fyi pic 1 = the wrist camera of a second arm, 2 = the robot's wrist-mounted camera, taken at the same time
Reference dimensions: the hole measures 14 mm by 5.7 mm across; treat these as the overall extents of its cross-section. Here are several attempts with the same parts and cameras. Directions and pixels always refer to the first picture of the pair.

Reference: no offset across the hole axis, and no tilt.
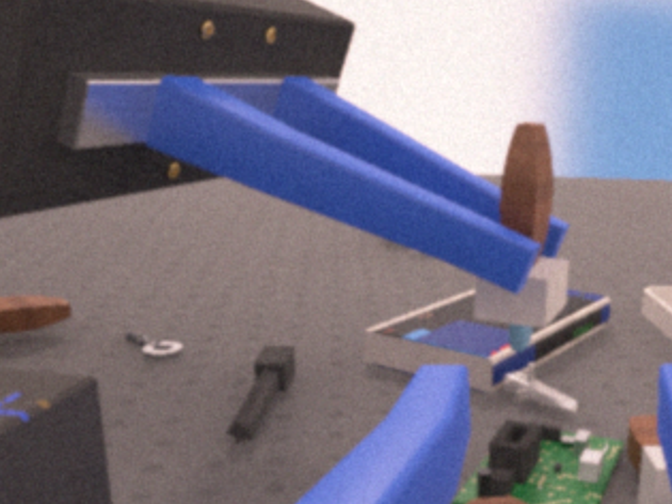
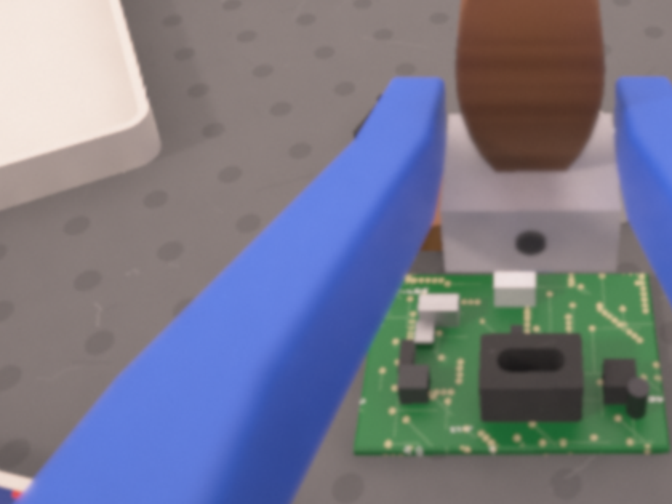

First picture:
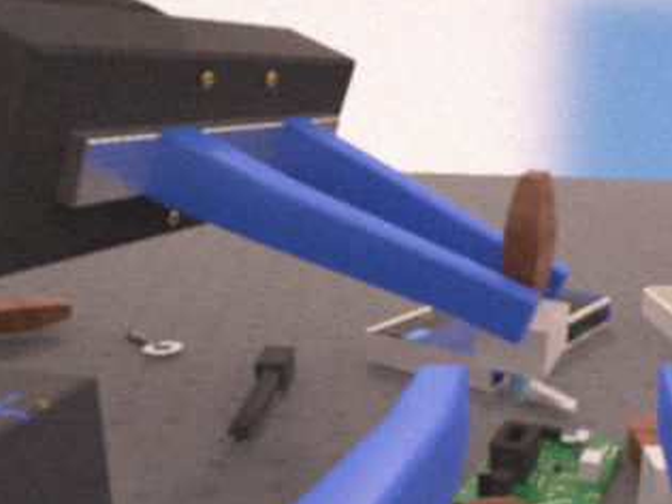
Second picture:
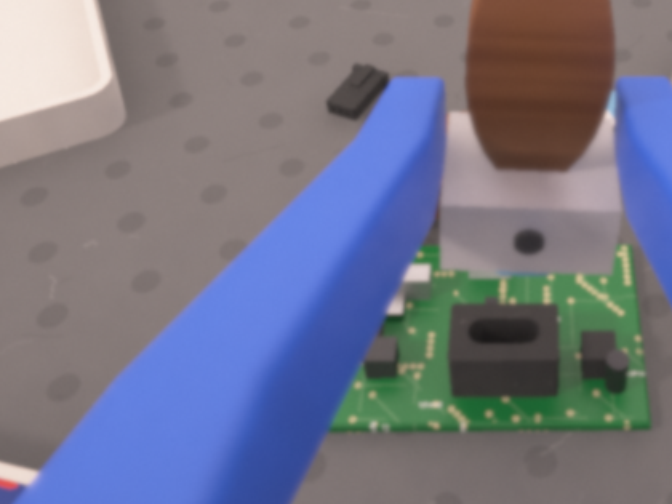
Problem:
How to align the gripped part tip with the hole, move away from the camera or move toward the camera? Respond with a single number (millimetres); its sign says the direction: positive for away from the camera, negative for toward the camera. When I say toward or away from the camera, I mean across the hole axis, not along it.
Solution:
+4

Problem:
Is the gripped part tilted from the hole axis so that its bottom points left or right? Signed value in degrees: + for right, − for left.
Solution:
-1

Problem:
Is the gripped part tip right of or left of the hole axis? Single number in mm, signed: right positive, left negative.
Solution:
0

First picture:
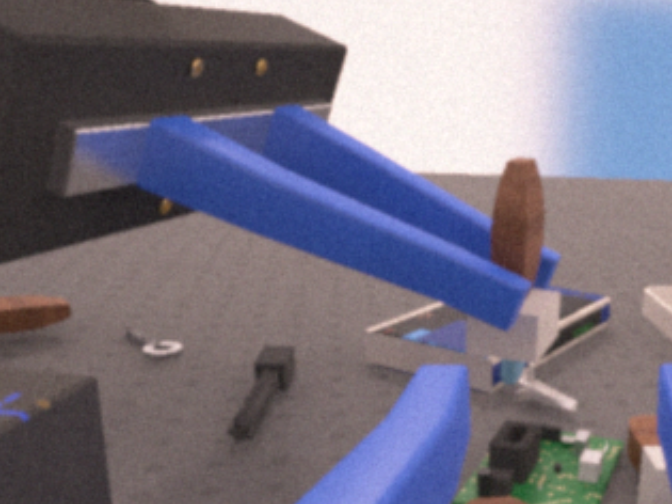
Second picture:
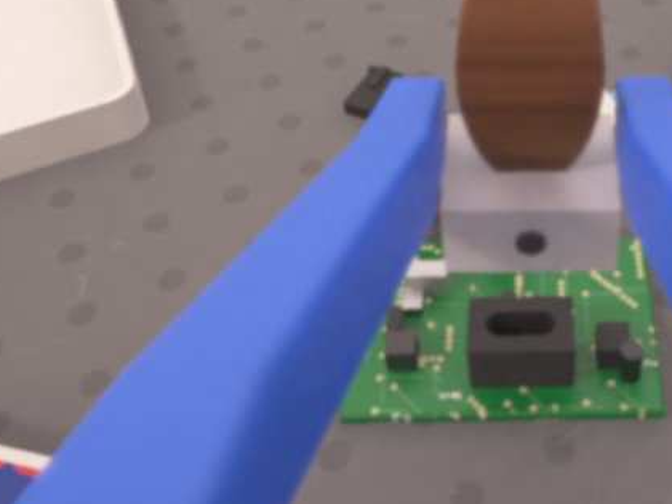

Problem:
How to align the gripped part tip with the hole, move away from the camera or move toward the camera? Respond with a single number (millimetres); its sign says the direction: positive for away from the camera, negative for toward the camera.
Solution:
+2

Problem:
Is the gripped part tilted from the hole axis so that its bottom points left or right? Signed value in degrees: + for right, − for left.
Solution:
0

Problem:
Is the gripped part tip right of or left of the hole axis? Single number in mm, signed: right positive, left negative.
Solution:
-2

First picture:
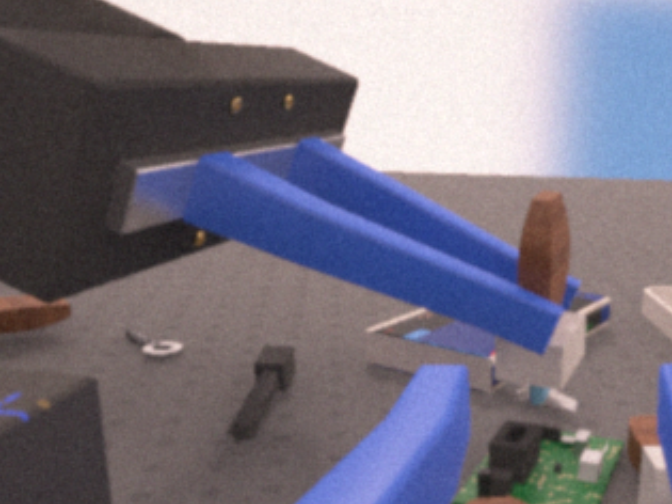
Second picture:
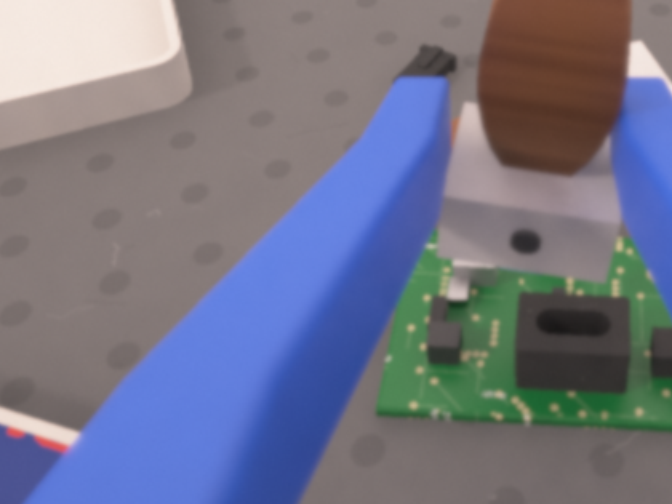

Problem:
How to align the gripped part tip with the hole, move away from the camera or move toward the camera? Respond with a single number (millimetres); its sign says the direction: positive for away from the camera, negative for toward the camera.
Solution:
-8

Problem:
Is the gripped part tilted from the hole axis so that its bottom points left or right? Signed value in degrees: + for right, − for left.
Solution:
+1

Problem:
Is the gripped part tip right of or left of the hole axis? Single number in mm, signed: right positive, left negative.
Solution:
+8
